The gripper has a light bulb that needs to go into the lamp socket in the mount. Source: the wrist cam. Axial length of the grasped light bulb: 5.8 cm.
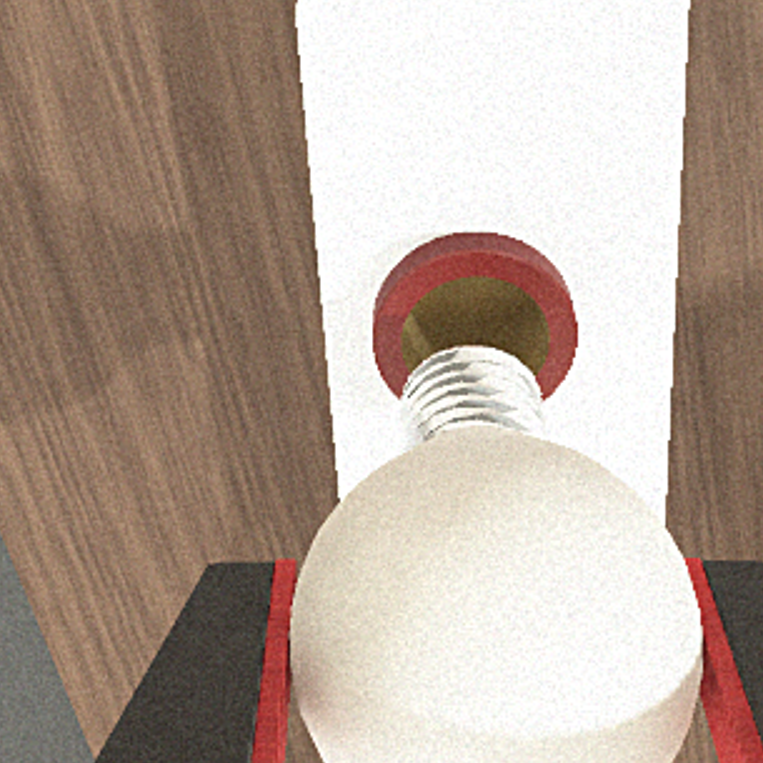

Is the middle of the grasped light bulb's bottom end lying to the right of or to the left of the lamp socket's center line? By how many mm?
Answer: 1 mm left
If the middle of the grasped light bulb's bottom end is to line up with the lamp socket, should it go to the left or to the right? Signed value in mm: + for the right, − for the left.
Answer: 1
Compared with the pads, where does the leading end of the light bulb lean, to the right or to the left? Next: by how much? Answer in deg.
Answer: 0°
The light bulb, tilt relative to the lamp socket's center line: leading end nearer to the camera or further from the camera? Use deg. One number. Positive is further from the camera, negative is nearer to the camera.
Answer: -1
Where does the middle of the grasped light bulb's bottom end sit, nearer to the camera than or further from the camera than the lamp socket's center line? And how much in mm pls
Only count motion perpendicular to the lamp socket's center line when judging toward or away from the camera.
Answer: 4 mm further
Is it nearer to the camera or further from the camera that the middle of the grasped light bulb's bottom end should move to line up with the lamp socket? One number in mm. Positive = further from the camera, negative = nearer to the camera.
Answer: -4
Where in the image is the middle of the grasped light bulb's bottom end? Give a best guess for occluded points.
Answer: (469, 402)
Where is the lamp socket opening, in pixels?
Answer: (475, 342)
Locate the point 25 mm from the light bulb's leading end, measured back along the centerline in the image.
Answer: (483, 539)
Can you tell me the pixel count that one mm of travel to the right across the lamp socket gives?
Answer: 8.2
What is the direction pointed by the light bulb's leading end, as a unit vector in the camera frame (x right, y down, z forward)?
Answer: [0.00, -0.47, 0.89]
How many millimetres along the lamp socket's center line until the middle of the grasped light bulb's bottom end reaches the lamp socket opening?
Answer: 7 mm
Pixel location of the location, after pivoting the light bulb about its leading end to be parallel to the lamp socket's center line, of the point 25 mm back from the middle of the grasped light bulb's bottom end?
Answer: (483, 536)
